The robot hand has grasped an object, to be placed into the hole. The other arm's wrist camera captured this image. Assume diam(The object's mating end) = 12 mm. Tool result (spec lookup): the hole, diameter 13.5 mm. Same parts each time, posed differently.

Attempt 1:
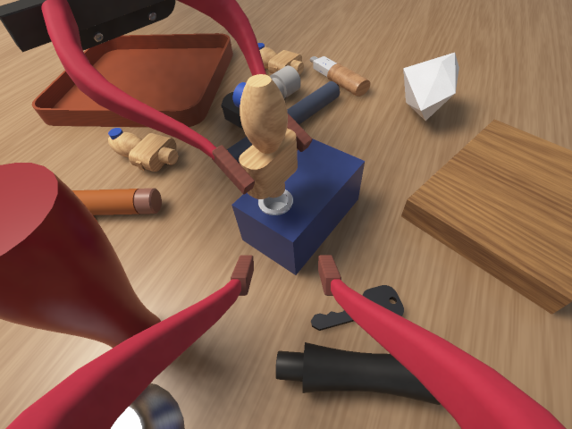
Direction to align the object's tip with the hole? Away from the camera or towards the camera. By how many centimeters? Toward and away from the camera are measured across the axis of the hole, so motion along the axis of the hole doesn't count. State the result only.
0.0 cm
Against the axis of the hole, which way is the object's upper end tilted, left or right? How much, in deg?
0.0°
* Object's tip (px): (274, 189)

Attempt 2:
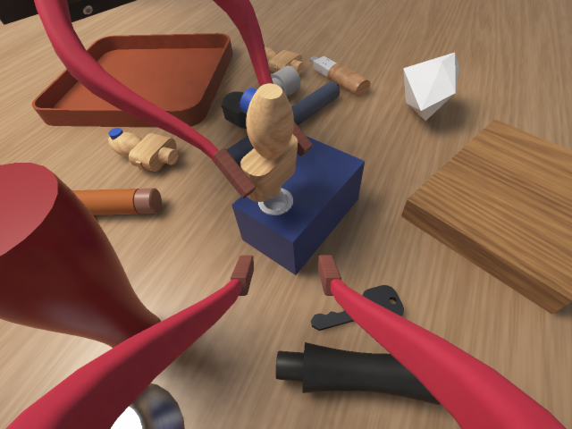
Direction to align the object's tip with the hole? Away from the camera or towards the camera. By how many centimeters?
0.1 cm towards
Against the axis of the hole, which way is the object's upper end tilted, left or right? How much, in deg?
5.3° right
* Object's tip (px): (270, 190)

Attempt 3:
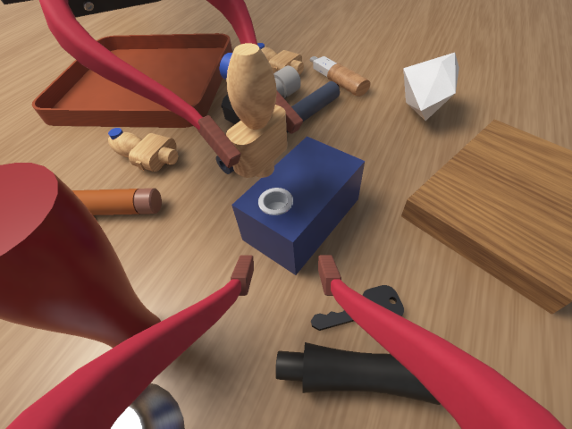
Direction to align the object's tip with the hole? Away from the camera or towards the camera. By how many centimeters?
0.6 cm towards
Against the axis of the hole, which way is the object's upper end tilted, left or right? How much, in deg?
1.2° right
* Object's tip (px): (262, 169)

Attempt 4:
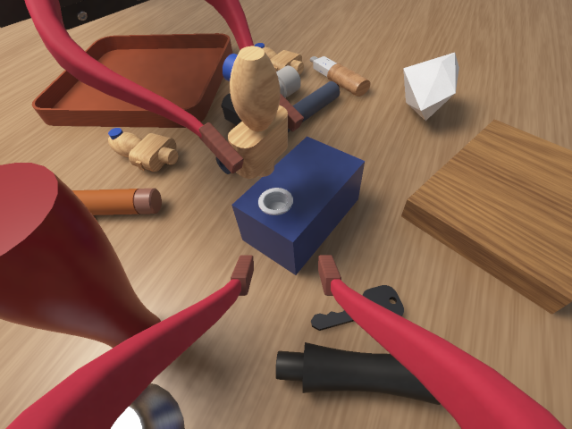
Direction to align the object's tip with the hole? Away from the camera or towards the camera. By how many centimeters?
0.6 cm towards
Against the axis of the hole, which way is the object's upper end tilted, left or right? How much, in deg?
2.5° right
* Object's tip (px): (262, 168)

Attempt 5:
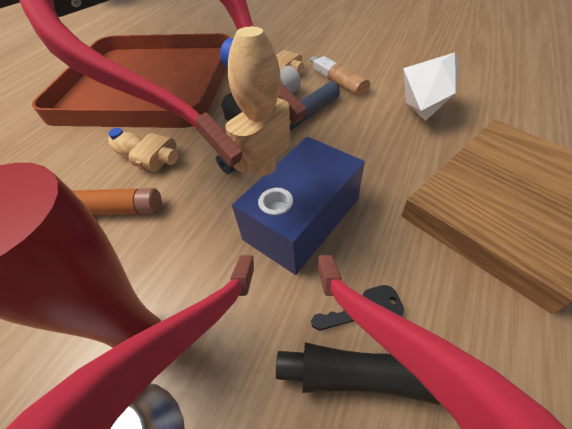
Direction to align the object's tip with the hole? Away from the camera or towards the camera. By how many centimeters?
0.0 cm
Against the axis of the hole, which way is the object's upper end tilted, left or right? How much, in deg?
2.4° right
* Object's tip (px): (263, 167)
